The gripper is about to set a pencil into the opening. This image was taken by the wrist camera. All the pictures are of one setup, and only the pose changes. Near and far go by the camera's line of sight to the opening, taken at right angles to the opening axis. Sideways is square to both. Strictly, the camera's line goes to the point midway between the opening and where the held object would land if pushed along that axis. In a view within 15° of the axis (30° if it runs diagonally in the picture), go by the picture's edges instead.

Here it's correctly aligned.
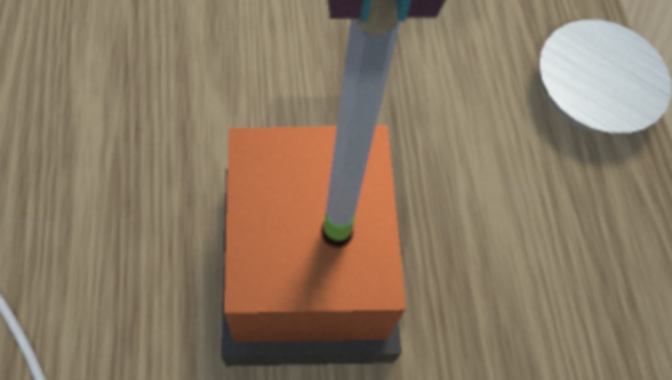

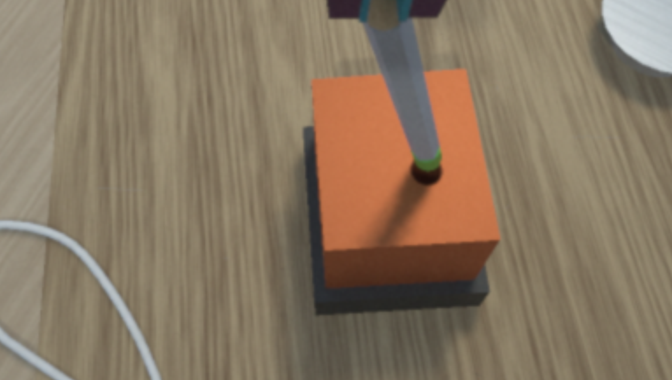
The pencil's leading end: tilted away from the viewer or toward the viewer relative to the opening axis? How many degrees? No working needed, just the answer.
away, 12°
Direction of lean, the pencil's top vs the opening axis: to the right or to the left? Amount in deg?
left, 6°
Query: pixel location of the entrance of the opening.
x=426, y=170
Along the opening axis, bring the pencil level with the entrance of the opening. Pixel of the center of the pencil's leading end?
x=425, y=165
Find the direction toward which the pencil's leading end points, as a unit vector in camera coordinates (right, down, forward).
[0.24, 0.39, 0.89]

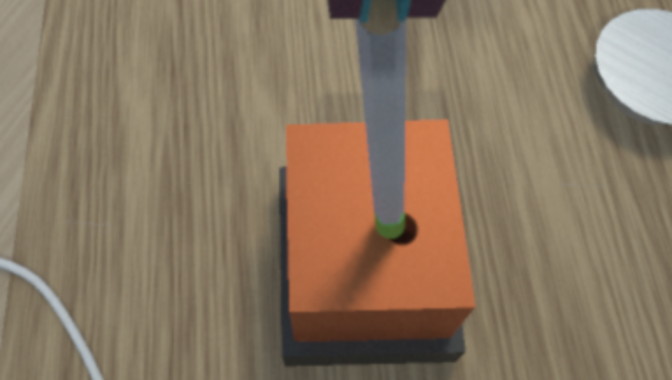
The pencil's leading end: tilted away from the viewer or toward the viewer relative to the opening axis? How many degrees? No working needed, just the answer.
away, 2°
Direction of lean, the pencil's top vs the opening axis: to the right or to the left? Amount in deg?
left, 5°
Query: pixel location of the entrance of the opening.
x=401, y=228
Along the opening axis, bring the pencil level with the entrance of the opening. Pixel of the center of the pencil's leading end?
x=389, y=226
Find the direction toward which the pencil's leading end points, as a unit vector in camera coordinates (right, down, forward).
[0.13, 0.54, 0.83]

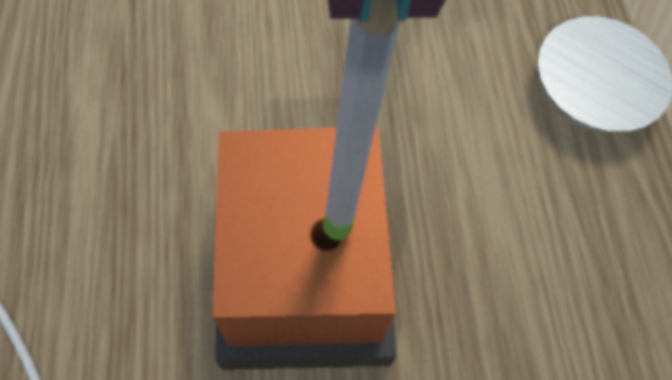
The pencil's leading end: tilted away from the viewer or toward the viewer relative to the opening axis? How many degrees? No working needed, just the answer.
0°
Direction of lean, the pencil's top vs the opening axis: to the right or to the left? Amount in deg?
right, 1°
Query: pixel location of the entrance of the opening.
x=326, y=234
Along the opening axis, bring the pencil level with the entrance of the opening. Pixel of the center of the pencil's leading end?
x=337, y=230
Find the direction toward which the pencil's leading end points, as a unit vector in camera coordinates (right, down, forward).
[0.01, 0.55, 0.84]

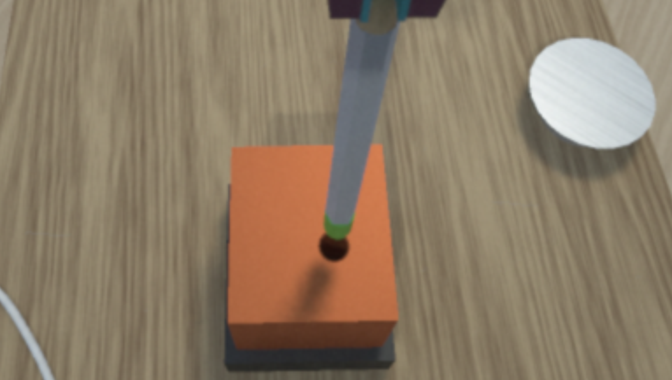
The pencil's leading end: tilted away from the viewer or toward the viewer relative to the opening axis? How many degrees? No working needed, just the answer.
0°
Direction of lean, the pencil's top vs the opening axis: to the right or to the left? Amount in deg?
0°
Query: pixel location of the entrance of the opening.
x=333, y=246
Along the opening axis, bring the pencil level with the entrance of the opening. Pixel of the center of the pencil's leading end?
x=333, y=245
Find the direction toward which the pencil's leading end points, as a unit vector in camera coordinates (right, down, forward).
[0.01, 0.55, 0.84]

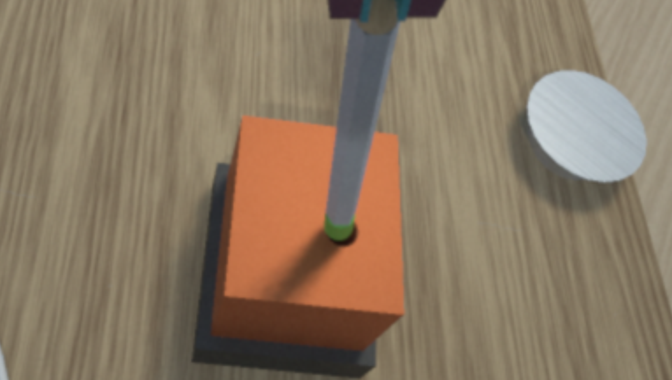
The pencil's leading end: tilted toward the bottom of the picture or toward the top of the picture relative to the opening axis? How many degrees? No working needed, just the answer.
up, 3°
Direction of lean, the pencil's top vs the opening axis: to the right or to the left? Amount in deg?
left, 9°
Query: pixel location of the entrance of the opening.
x=342, y=230
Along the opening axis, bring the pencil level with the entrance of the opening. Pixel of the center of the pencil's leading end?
x=334, y=231
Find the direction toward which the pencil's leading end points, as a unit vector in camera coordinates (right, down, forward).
[0.01, 0.55, 0.84]

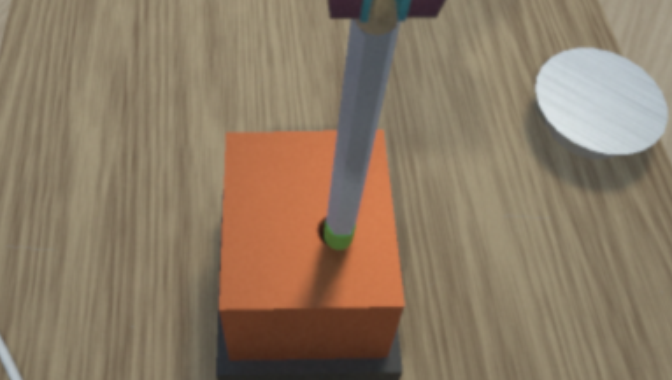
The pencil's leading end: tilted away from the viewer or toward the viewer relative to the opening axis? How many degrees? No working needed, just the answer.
away, 6°
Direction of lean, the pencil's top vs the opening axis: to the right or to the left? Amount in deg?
right, 1°
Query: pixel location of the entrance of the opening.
x=333, y=230
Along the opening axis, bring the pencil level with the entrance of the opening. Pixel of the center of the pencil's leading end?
x=338, y=239
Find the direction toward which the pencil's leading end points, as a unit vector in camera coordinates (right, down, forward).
[0.01, 0.57, 0.82]

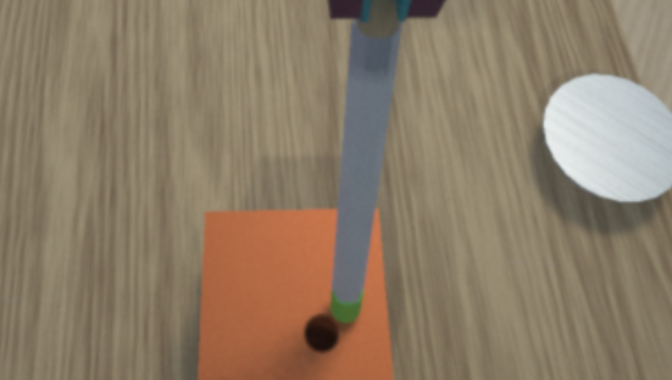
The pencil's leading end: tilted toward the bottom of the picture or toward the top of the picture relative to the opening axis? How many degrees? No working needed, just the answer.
down, 11°
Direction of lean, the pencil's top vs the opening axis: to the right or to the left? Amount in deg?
0°
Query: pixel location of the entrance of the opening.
x=321, y=333
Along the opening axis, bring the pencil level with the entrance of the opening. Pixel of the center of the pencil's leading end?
x=345, y=309
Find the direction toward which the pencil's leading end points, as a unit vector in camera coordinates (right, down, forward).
[0.02, 0.70, 0.72]
